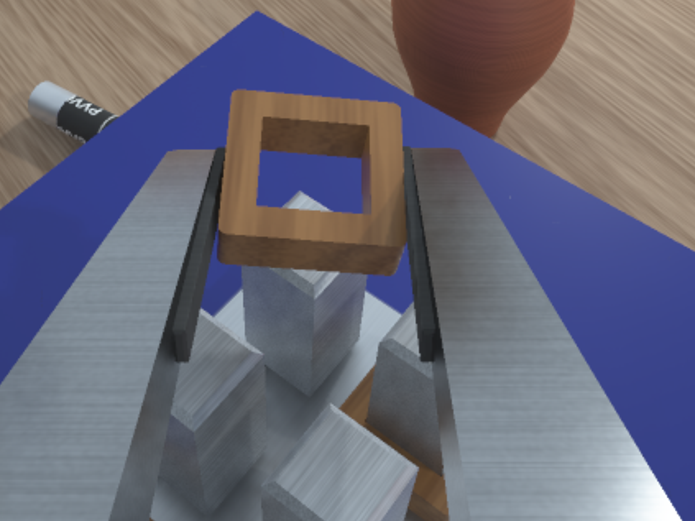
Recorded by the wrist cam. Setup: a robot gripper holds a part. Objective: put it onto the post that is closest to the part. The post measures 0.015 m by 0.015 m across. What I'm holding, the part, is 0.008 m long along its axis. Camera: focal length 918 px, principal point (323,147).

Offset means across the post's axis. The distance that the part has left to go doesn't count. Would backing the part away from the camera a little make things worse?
No

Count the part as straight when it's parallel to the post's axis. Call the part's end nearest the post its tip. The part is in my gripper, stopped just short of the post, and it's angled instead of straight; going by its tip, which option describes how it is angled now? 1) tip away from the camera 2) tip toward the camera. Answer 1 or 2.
1

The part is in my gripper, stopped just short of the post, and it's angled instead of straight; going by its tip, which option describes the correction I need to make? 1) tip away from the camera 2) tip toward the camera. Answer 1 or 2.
2

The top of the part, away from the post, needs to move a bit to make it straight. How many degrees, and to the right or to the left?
5° to the left

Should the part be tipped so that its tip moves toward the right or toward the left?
Its tip should move toward the right.
